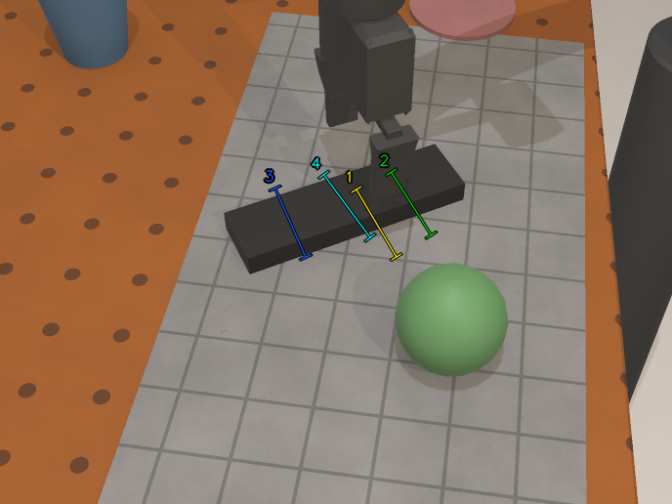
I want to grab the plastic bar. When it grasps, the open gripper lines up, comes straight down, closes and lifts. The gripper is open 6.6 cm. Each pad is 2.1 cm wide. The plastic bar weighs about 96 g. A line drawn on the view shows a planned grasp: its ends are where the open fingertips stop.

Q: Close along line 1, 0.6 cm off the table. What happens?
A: A finger hits the plastic bar on the way in.
